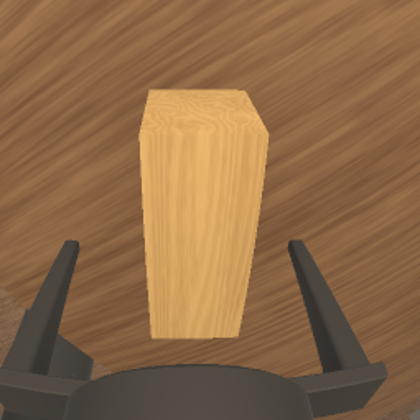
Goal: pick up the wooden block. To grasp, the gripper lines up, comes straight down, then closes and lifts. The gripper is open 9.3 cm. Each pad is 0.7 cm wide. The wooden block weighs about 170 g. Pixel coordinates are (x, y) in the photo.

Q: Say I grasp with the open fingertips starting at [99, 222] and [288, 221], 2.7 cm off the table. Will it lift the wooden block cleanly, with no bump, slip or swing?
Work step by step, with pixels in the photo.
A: Way in: clear.
The fingers overlap it by 2.5 cm from their tips.
Width at the pads: 4.5 cm
Once gripped, the pads press on it head-on.
Weight: about 170 g
Center of mass: [197, 223], 0.2 cm horizontally from the middle of where it's gripped
The pads can hold that.
Answer: Yes.
